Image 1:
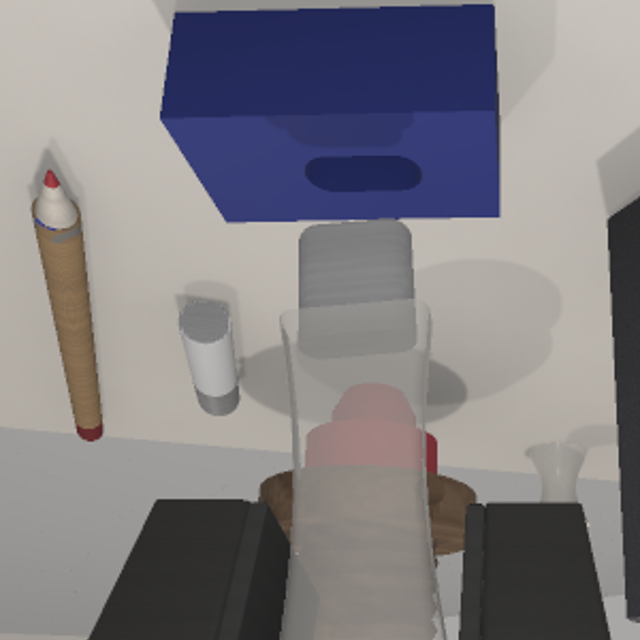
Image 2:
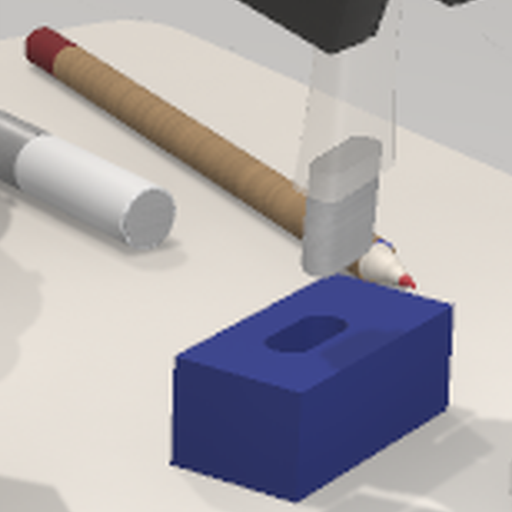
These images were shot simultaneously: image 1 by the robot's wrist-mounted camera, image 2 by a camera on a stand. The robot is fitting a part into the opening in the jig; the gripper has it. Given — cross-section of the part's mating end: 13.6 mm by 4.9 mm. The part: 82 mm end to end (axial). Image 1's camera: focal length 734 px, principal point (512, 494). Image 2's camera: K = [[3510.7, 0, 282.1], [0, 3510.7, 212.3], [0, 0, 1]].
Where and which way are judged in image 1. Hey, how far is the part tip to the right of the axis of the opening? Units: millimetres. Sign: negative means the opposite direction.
-1

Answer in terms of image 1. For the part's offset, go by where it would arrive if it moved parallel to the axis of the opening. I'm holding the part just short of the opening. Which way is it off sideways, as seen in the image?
Left.

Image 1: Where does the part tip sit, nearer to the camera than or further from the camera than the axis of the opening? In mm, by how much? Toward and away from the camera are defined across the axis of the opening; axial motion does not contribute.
nearer, 4 mm

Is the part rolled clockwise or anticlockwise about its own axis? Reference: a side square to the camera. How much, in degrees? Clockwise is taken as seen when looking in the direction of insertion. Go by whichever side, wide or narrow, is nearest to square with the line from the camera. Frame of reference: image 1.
anticlockwise, 11°

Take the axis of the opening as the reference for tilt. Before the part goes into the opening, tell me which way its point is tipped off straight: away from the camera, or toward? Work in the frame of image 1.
Away

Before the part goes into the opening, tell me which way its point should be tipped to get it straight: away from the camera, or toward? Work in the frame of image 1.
Toward

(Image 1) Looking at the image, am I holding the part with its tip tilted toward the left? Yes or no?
Yes

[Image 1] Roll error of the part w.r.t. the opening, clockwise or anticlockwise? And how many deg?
clockwise, 1°
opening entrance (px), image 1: (363, 174)
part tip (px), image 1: (355, 234)
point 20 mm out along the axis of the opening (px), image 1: (356, 310)
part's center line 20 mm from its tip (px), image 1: (359, 378)
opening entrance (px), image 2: (306, 333)
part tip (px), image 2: (336, 258)
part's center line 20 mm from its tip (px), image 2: (349, 124)
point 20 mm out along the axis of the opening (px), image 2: (313, 195)
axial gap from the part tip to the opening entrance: 12 mm
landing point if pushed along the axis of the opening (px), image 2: (332, 342)
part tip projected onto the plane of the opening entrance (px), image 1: (360, 150)

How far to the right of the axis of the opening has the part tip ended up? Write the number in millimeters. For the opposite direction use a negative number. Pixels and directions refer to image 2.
4
